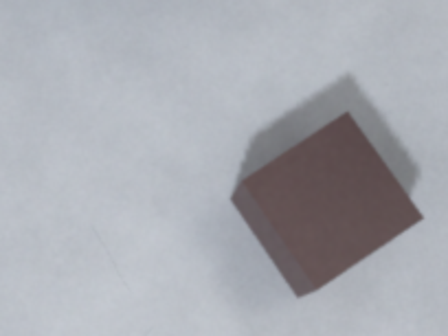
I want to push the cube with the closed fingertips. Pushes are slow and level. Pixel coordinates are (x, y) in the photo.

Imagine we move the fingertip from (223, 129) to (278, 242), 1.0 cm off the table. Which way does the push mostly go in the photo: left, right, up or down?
down

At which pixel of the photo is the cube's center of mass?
(321, 208)

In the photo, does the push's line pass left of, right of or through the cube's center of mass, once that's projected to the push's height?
Left of it

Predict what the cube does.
It slides, and turns counterclockwise by about 35° (seen from above).
